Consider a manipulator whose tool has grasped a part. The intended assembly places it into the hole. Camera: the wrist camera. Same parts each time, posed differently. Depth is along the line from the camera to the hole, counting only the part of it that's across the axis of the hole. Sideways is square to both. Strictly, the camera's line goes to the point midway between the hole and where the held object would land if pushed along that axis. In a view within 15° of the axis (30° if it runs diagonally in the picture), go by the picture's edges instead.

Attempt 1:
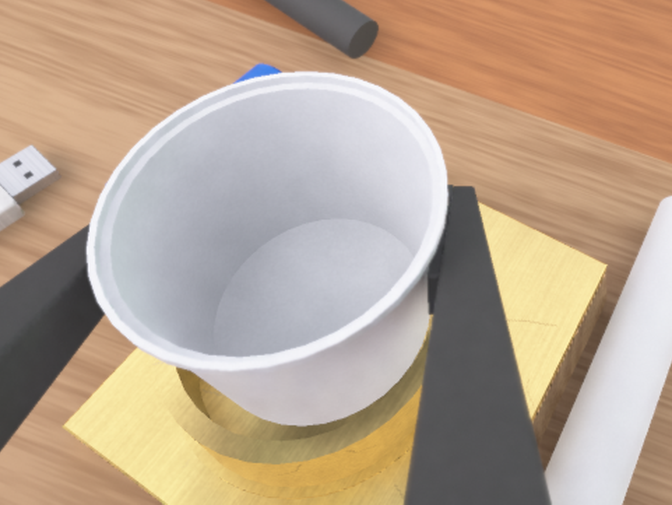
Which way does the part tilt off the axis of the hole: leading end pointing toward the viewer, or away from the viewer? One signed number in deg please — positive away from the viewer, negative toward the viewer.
0

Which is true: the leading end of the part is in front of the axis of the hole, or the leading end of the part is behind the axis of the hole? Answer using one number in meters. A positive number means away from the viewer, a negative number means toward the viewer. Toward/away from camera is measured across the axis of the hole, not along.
-0.007

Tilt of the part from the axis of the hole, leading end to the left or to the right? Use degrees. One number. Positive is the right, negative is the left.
0

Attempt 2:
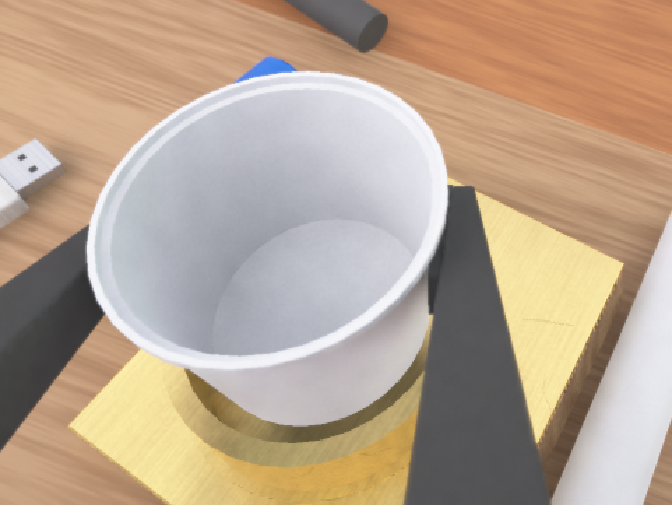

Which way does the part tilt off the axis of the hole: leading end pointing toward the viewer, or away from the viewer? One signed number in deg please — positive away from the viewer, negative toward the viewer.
0

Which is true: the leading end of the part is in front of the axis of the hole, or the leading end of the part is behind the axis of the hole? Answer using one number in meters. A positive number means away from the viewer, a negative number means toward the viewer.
-0.004

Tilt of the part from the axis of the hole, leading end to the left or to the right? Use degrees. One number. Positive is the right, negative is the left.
0

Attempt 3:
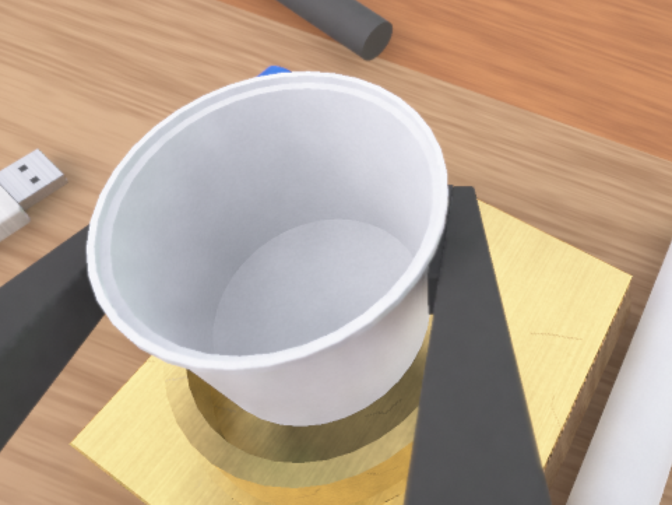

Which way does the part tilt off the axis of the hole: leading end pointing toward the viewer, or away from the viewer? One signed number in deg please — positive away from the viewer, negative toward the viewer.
0

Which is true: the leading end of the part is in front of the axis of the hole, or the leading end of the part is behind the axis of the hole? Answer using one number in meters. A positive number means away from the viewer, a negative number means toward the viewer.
0.000

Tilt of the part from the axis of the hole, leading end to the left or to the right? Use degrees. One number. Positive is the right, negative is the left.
0

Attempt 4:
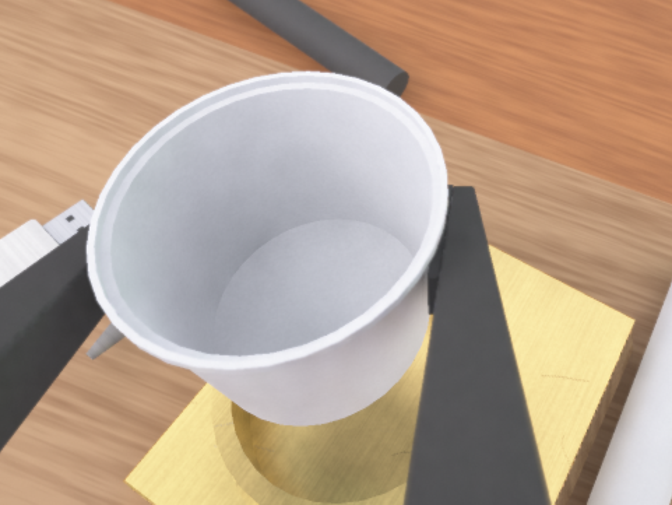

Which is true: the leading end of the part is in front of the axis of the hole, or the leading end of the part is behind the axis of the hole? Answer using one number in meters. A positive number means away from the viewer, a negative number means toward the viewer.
0.004

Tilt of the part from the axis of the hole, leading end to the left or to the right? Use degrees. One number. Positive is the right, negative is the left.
0

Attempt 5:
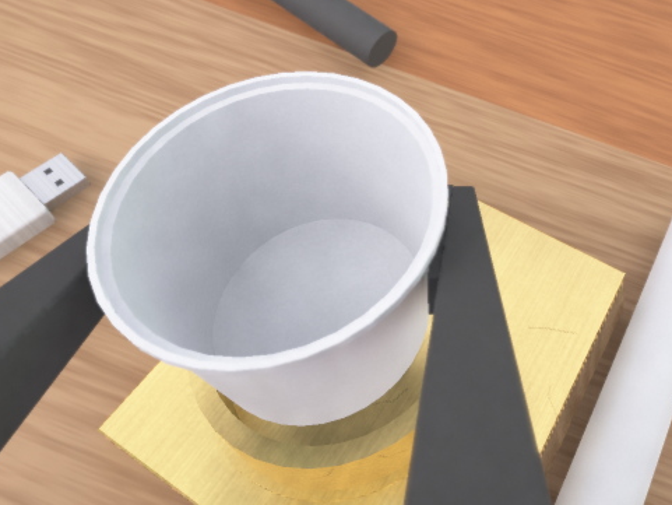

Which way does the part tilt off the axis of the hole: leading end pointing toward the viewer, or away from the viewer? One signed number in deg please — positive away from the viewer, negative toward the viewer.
0

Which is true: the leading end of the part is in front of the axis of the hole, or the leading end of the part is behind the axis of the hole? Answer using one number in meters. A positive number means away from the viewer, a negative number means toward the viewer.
-0.004

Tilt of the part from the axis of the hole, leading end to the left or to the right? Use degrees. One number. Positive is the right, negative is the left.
0

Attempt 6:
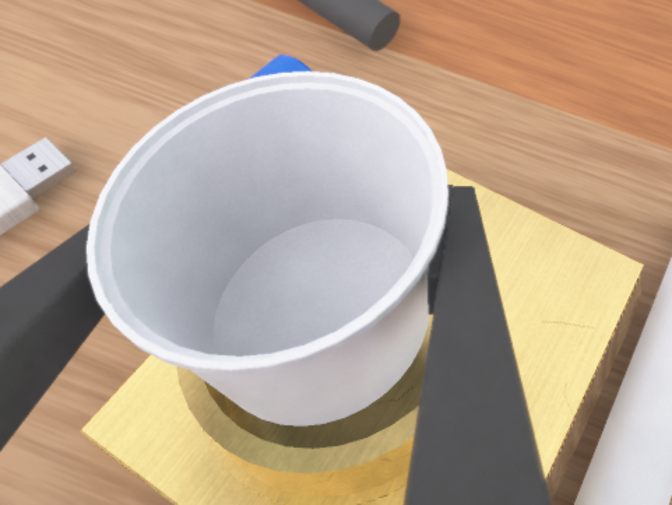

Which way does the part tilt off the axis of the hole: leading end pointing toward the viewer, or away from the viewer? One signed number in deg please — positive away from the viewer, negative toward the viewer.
0

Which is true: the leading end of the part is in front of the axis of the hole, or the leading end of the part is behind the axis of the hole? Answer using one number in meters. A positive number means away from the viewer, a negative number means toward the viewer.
0.000

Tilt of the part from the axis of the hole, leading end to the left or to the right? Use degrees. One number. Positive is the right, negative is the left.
0

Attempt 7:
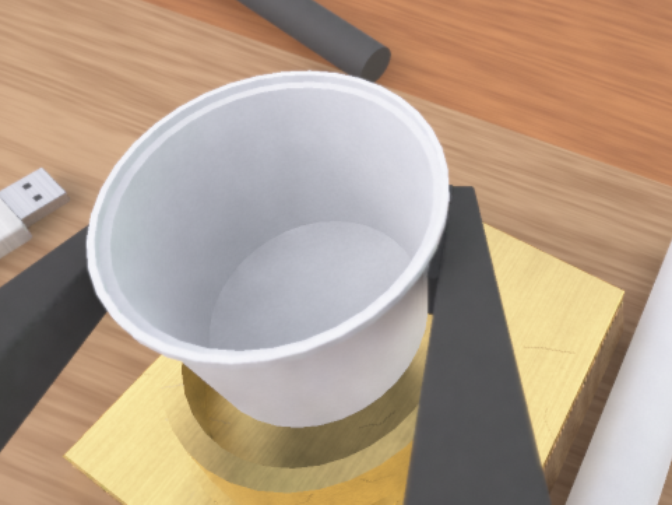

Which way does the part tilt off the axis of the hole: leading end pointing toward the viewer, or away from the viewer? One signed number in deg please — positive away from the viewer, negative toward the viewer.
3

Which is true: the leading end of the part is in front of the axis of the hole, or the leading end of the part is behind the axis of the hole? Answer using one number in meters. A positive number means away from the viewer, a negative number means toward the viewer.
-0.001

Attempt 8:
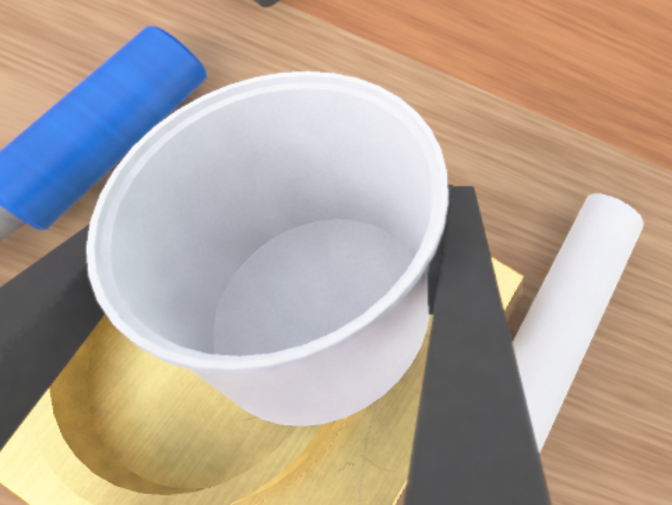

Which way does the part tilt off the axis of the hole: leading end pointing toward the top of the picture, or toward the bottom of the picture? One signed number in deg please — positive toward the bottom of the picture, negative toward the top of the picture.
15

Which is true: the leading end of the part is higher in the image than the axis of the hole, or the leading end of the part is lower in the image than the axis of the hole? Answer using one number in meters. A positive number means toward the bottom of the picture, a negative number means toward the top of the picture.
-0.005

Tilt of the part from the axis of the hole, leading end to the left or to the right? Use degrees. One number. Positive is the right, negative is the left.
5
